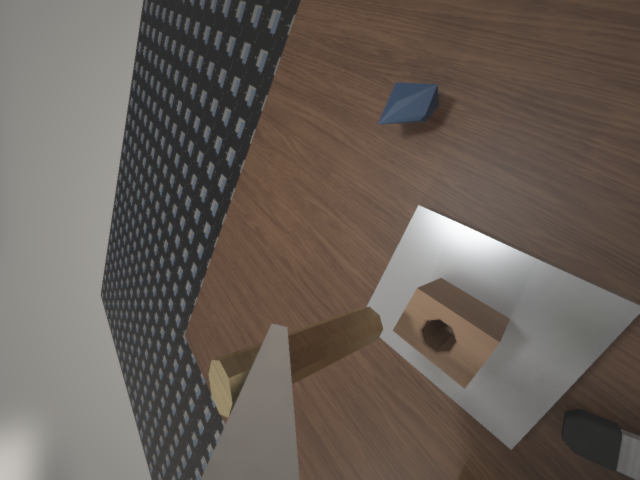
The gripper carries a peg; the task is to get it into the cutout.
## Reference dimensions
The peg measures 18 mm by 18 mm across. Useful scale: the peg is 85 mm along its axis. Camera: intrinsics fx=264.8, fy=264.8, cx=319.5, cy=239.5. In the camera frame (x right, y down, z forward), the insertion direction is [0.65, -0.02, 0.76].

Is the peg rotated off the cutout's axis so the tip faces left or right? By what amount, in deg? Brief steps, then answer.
Tip at [368, 323]
50 mm back along its center line: [299, 353]
If it were straight, that would be at [307, 354]
The difference has a component of 9.0 px left
At about 1.82 px/mm, that's 9.0 / 1.82 = 4.9 mm
Its back end leans asin(4.9 / 50) = 6° that way, so its tip points right
Answer: Right, 6 deg

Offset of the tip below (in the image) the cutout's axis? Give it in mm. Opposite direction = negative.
-9.1

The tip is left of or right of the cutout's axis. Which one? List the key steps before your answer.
Tip at [368, 323], cutout at [437, 336]
Gap along the axis ≈ 30.2 mm
Pushed straight in, it lands at [392, 311]
Its miss has a component of 46.2 px left
Scale that way ≈ 1.65 px/mm
Offset = 46.2 / 1.65 = 28.0 mm
Answer: Left
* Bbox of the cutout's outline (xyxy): [421, 320, 455, 352]
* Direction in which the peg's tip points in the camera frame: [0.72, -0.04, 0.69]
